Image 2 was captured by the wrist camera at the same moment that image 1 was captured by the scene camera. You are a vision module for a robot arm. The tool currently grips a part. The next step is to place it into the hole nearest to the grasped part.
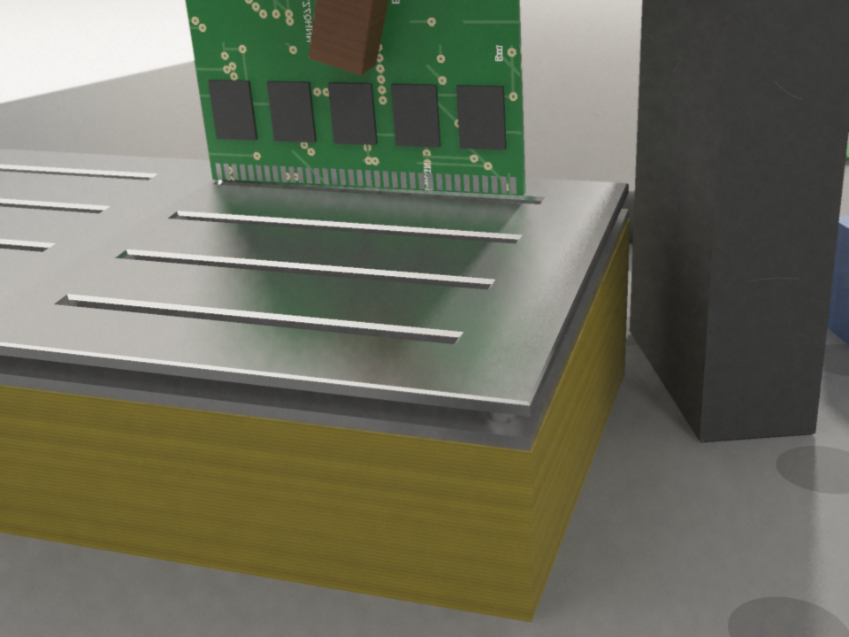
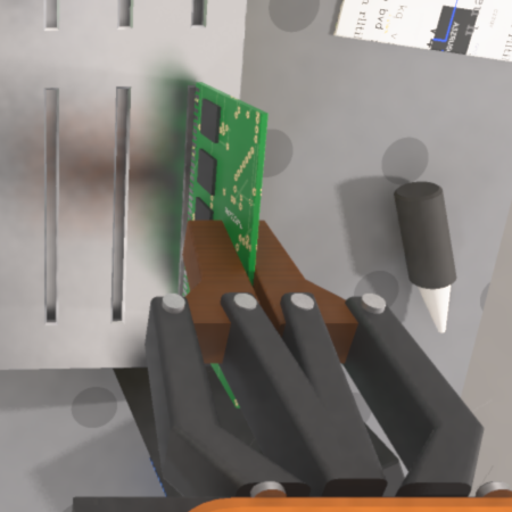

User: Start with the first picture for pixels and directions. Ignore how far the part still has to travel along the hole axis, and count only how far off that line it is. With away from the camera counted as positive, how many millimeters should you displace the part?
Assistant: -1.1 mm
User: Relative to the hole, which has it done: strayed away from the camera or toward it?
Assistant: away
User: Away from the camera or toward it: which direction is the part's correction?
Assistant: Toward the camera.
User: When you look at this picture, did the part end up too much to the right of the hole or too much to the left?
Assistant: left
